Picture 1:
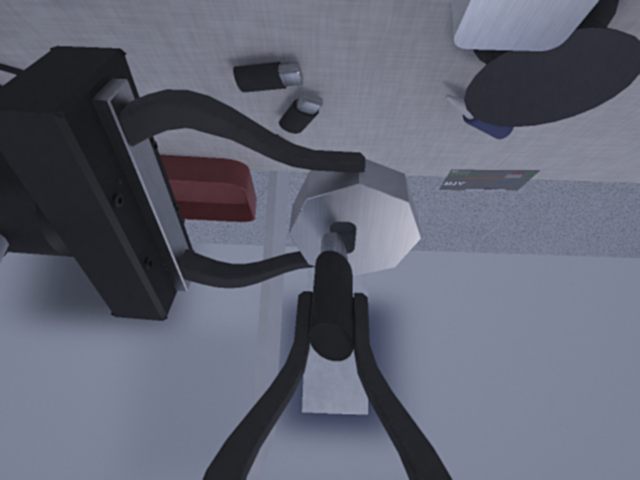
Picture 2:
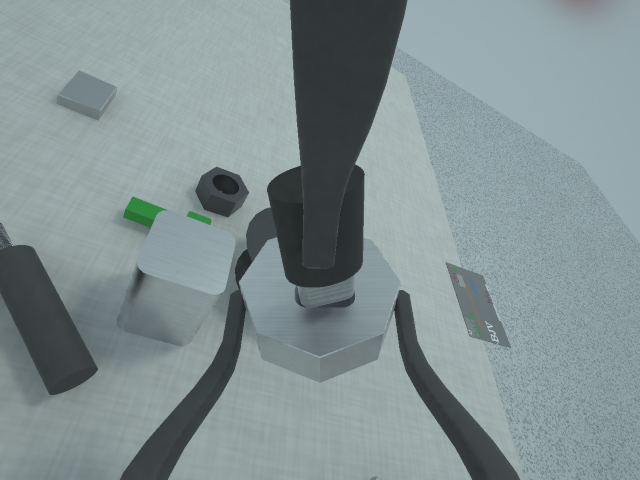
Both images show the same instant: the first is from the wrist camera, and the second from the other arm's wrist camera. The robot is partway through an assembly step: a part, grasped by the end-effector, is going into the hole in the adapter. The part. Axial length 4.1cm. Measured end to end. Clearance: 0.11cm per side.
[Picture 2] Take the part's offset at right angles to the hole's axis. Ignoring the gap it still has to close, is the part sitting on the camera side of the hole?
Yes
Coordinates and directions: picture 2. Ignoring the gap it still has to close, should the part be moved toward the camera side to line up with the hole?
No
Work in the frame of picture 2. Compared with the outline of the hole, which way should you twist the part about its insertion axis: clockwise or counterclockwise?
Twist it clockwise.
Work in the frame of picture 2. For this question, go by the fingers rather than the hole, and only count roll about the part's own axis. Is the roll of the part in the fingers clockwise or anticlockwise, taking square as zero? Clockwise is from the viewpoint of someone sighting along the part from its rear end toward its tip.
Anticlockwise
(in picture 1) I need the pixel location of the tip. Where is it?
[334, 247]
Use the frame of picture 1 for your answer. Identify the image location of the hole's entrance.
[342, 238]
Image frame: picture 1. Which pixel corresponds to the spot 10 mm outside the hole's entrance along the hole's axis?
[342, 258]
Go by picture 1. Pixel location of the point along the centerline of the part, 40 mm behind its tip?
[331, 340]
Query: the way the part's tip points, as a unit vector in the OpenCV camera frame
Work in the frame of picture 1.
[0.05, -0.68, 0.73]
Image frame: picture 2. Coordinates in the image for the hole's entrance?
[324, 293]
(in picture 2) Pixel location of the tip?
[326, 293]
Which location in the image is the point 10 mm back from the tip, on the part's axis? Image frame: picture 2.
[324, 271]
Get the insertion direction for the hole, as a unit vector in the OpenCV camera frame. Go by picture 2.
[0.00, 0.68, 0.73]
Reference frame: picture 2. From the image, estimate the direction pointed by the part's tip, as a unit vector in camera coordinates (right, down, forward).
[0.07, 0.67, 0.74]
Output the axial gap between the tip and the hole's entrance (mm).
4 mm
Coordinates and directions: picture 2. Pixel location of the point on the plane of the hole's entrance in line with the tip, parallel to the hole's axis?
[326, 301]
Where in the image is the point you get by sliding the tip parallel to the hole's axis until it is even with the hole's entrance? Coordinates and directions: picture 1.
[335, 239]
